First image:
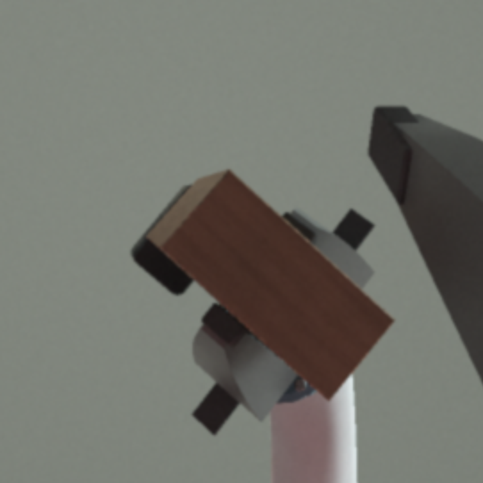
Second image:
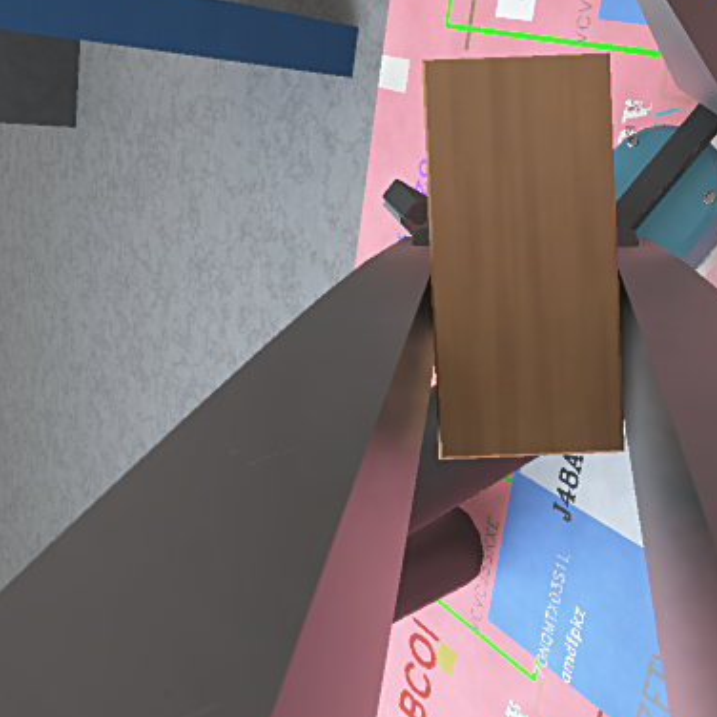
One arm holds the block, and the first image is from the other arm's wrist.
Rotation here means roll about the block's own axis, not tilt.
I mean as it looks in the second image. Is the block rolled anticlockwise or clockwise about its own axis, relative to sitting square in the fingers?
anticlockwise
